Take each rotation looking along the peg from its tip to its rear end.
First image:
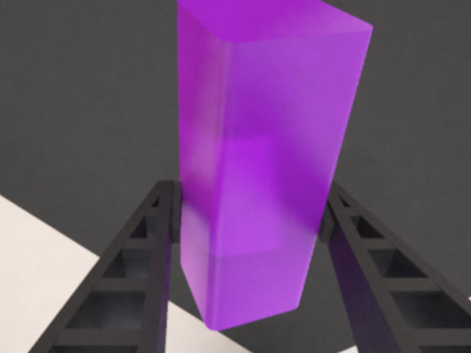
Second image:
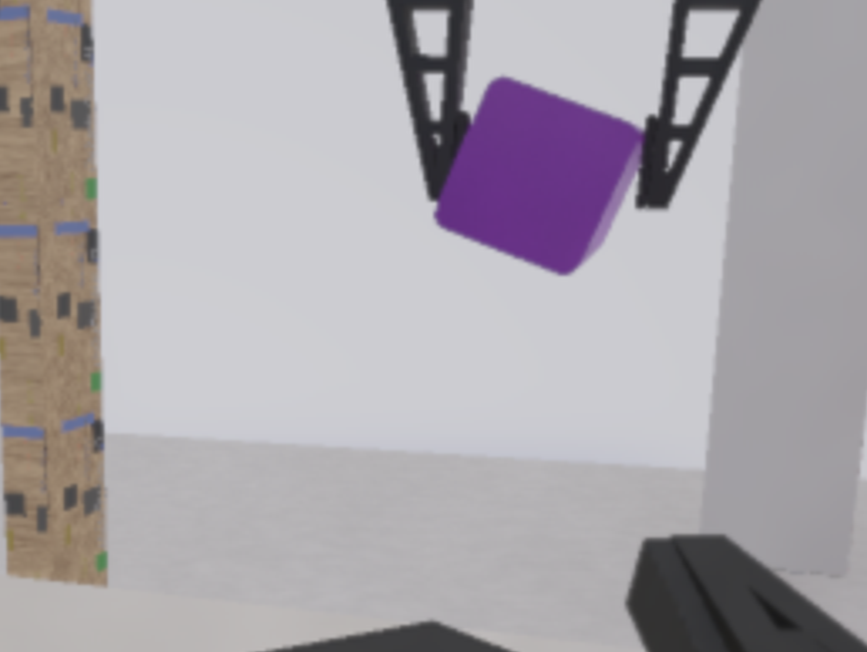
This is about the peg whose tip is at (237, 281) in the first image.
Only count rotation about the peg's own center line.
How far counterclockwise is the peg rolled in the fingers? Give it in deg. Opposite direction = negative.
-18
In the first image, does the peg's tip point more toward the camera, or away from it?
away
